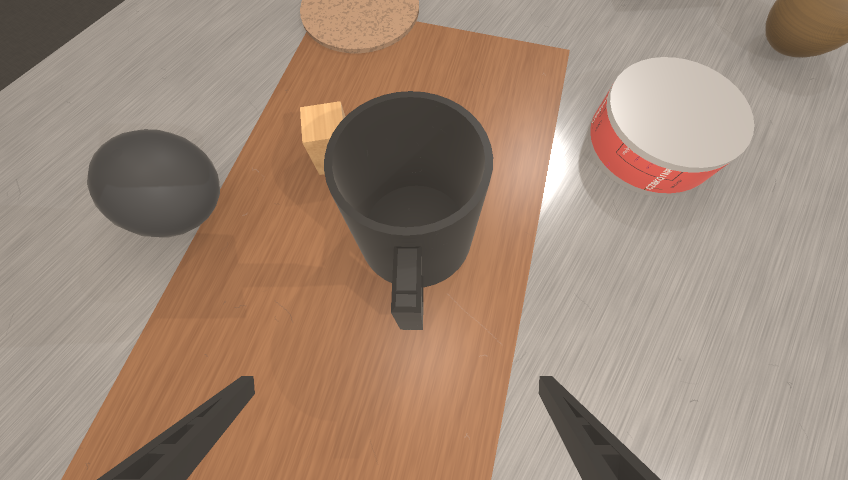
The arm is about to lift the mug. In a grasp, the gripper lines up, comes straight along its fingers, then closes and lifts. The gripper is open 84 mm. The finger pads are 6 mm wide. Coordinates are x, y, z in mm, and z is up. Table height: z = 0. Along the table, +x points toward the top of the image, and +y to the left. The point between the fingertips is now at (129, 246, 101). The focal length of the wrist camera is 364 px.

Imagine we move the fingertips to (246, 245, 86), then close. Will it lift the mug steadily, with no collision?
No.
